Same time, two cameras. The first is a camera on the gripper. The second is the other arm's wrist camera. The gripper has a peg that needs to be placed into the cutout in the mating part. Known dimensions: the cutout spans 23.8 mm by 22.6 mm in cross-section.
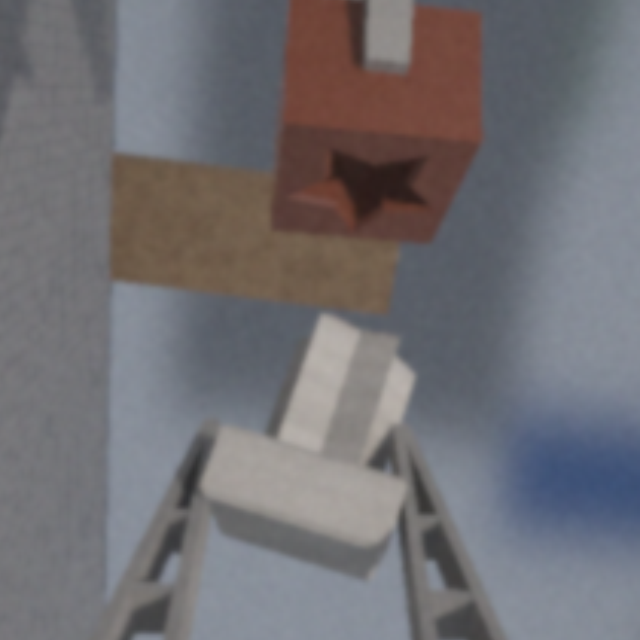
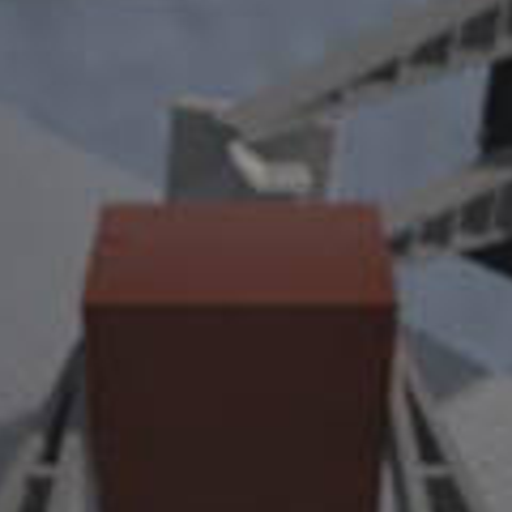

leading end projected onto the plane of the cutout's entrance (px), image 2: (246, 321)
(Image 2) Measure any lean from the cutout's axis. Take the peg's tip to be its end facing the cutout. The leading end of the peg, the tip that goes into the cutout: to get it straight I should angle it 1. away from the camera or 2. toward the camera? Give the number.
1
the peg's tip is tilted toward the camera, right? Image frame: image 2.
yes
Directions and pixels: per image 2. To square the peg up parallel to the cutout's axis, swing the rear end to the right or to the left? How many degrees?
left, 1 deg
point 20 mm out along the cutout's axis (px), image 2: (240, 244)
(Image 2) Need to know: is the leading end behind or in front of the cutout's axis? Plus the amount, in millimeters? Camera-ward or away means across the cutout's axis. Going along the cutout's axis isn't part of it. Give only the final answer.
behind, 0.7 mm
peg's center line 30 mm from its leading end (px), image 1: (303, 511)
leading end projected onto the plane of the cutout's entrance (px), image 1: (363, 187)
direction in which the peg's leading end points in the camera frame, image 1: [0.31, -0.92, 0.25]
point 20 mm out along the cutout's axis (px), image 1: (363, 297)
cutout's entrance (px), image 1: (366, 190)
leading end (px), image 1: (359, 343)
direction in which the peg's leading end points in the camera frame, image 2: [-0.01, 0.33, -0.94]
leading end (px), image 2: (246, 221)
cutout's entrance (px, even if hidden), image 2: (240, 317)
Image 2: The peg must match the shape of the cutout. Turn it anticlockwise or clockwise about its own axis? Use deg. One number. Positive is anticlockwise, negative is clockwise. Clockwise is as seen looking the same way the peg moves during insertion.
-6
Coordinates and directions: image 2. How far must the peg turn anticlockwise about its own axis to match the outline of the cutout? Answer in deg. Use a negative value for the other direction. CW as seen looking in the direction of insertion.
-6
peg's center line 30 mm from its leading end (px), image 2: (248, 191)
